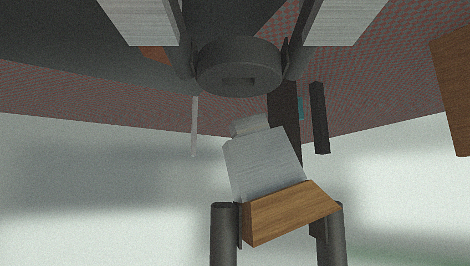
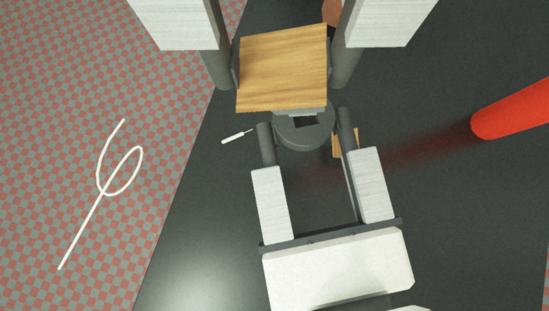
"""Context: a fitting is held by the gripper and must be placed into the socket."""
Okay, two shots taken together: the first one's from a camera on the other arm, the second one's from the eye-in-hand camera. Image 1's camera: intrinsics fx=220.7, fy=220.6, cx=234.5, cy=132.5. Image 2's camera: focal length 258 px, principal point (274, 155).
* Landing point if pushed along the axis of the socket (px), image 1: (245, 82)
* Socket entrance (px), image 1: (238, 82)
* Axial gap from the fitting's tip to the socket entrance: 23.9 mm
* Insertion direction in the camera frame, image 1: [0.00, -0.98, 0.19]
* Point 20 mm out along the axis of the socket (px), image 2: (308, 109)
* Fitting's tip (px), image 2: (303, 108)
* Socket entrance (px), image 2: (305, 118)
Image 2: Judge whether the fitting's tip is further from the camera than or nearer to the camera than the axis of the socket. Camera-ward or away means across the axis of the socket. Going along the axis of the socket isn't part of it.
Nearer
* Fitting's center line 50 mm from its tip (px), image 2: (285, 78)
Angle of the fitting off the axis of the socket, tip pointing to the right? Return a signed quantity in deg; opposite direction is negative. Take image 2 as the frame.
16
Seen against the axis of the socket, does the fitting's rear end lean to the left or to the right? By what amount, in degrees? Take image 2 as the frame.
Left, 16°
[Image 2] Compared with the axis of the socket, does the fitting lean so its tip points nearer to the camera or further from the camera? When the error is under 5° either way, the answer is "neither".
Further
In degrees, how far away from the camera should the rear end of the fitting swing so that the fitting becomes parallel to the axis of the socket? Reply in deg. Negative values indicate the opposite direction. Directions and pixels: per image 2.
8
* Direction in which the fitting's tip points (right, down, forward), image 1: [-0.30, -0.94, 0.18]
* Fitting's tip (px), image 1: (245, 119)
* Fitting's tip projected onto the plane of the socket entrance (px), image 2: (300, 119)
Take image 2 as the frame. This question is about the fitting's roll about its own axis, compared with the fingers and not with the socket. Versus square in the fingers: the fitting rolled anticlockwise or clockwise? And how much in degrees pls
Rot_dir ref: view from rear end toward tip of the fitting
Clockwise, 3°
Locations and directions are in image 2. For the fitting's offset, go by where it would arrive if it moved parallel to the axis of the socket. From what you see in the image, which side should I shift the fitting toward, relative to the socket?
The right
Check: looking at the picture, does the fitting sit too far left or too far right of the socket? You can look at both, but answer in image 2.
Too far left
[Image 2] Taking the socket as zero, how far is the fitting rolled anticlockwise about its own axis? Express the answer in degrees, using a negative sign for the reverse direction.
-14
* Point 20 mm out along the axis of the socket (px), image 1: (238, 113)
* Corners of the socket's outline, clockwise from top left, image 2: (292, 113), (315, 109), (319, 123), (295, 128)
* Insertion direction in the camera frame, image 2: [0.01, 0.24, 0.97]
